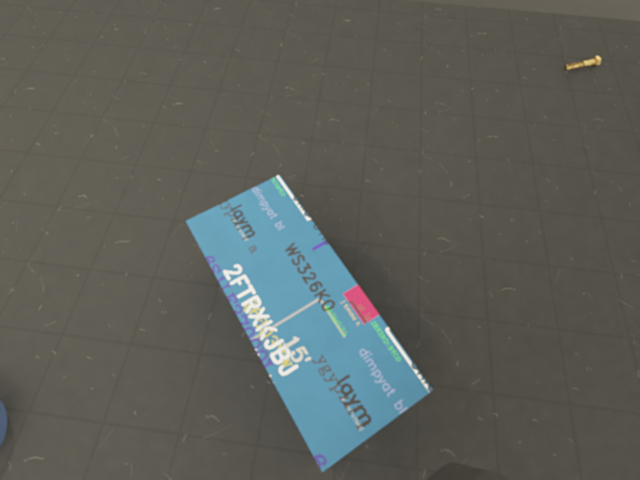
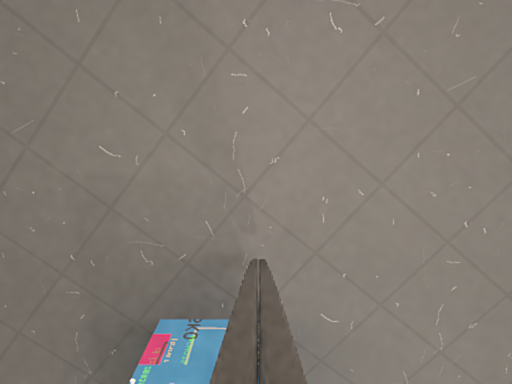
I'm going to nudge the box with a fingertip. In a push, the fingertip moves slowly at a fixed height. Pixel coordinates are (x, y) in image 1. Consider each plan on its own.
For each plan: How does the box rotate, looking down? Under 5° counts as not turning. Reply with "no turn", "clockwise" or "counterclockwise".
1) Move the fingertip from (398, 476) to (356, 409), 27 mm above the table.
no turn
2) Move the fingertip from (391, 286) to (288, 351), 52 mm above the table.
clockwise
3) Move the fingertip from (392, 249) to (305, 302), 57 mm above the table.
no turn
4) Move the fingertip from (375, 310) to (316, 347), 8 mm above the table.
clockwise
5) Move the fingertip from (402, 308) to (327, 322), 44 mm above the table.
clockwise
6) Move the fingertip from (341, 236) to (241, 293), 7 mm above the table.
counterclockwise
